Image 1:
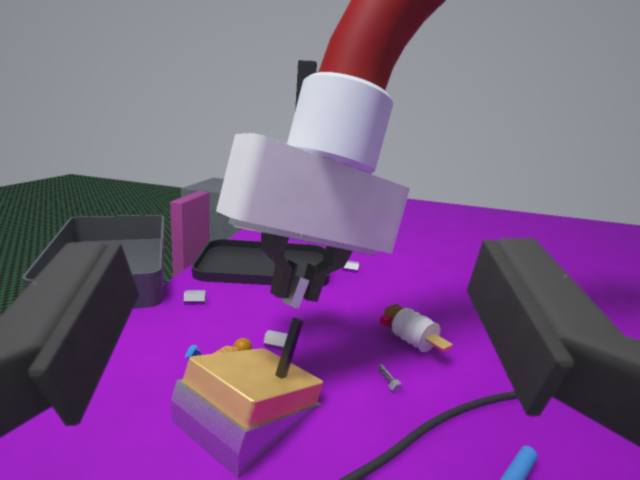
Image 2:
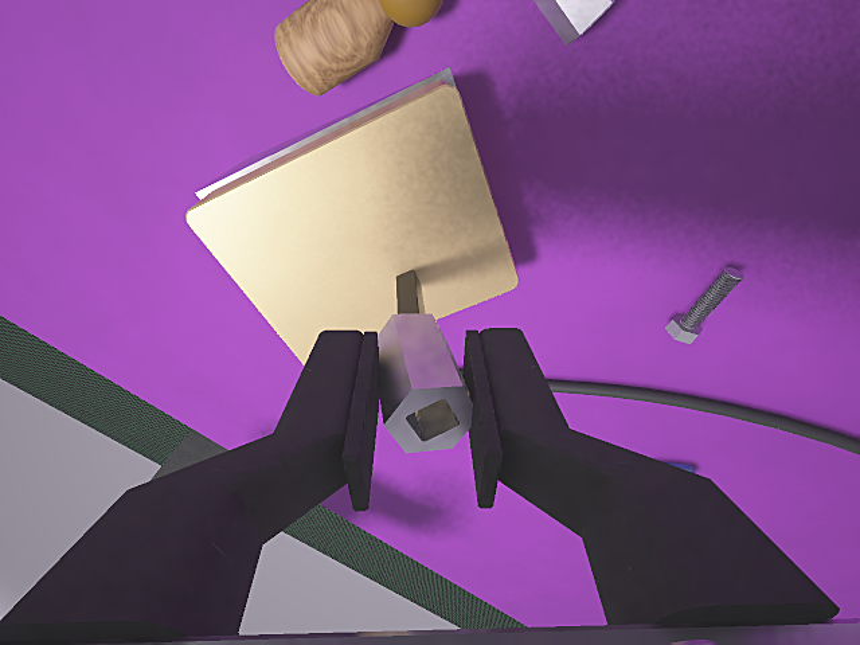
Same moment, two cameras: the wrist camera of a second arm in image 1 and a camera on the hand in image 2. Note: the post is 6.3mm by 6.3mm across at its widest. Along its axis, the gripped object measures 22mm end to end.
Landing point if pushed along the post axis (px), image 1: (288, 312)
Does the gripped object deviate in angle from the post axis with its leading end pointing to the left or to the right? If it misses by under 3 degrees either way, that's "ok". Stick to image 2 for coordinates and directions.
Left
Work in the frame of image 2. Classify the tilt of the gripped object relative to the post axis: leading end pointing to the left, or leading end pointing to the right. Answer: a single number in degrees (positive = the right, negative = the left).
-7
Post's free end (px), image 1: (298, 318)
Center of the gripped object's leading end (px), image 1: (290, 305)
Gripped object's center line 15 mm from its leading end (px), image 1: (297, 286)
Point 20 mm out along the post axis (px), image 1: (306, 292)
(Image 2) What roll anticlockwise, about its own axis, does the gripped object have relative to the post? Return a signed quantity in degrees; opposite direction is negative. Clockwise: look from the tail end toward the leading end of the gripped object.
1
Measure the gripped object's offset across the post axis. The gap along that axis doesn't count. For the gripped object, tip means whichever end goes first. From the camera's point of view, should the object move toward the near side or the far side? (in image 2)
Toward the far side.
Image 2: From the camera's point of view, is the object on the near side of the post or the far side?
The near side.
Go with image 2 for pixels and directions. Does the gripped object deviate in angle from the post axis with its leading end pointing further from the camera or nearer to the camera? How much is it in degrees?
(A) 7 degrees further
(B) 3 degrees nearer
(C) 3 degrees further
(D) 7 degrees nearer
C
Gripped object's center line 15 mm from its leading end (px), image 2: (424, 390)
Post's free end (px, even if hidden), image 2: (417, 370)
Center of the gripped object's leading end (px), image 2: (409, 341)
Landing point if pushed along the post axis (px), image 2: (408, 325)
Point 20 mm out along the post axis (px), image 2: (423, 440)
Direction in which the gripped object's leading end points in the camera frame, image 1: [-0.36, 0.93, -0.11]
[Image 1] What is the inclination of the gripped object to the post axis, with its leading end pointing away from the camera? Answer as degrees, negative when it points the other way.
-6
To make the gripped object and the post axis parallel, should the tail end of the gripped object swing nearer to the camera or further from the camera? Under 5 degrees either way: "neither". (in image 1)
Nearer
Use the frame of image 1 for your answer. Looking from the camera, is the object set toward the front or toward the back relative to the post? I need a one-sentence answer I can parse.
It is set toward the back.
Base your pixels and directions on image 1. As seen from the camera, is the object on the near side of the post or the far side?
far
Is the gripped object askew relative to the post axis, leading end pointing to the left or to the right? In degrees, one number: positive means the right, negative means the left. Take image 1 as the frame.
-4
